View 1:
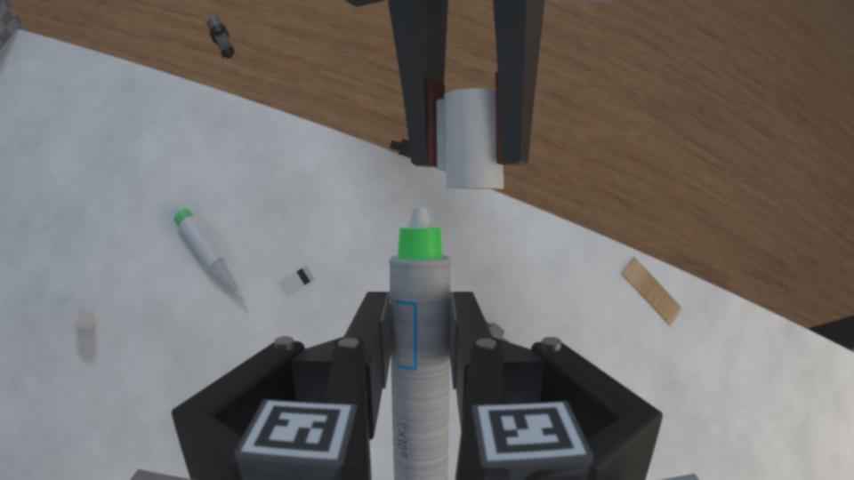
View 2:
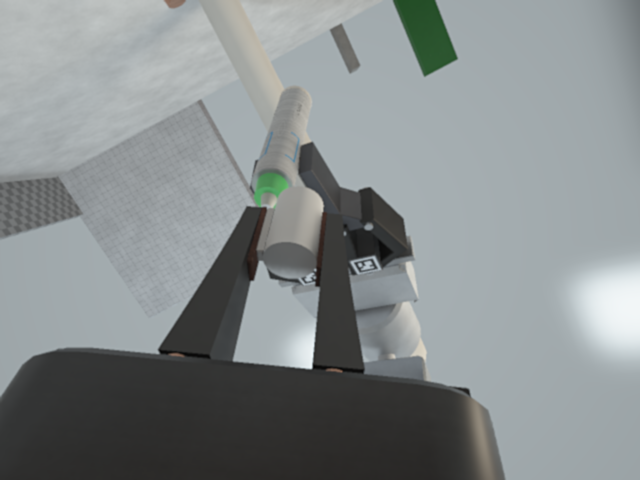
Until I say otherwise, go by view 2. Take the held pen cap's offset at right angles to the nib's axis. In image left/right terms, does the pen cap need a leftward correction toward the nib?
Yes
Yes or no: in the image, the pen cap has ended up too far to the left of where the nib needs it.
No
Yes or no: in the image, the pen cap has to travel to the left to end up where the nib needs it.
Yes
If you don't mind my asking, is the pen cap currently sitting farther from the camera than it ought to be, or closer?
closer
